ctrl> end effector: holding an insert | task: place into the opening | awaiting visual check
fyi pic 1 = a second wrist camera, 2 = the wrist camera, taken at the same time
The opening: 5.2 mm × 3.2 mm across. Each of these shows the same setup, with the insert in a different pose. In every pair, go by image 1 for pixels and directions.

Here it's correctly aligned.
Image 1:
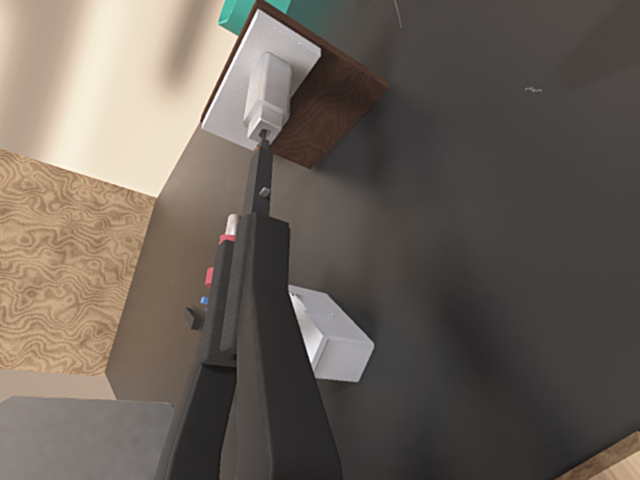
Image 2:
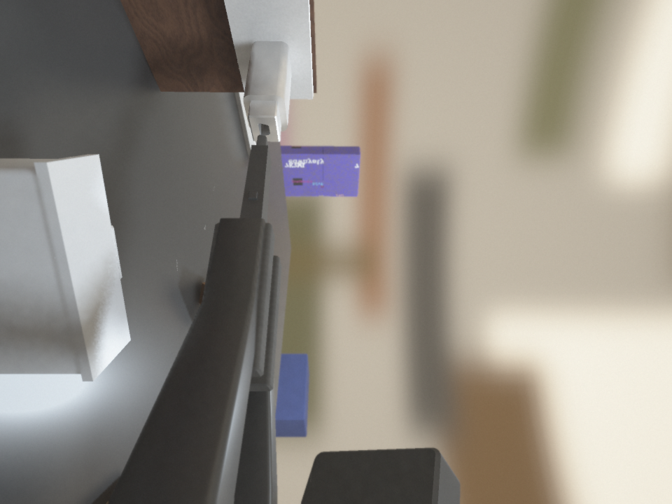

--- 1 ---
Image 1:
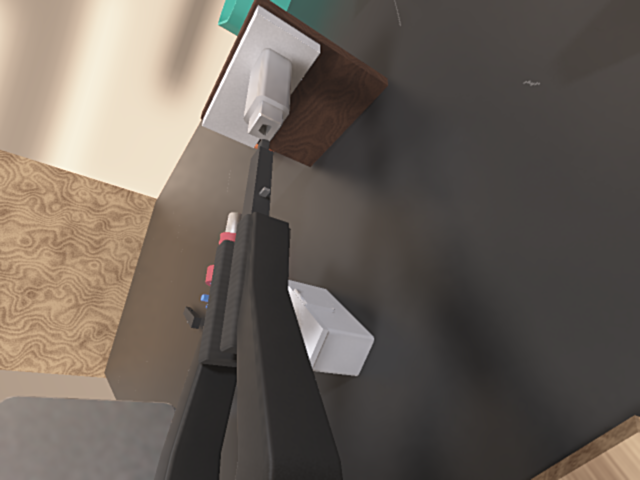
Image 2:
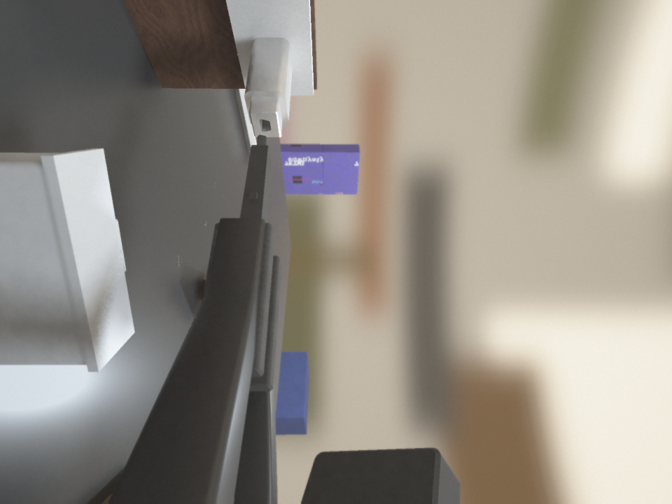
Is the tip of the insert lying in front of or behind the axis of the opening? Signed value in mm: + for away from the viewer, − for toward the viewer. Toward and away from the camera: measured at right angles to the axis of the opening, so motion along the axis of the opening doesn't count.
0.2
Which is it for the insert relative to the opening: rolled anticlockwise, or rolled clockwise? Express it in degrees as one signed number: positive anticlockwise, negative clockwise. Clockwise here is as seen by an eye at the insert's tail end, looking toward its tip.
0.0
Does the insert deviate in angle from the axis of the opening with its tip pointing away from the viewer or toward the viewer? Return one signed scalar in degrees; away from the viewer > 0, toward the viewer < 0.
-0.3
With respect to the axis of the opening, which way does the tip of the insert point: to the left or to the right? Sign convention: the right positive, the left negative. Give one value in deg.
0.0
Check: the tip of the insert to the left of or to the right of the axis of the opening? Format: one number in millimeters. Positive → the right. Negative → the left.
0.1
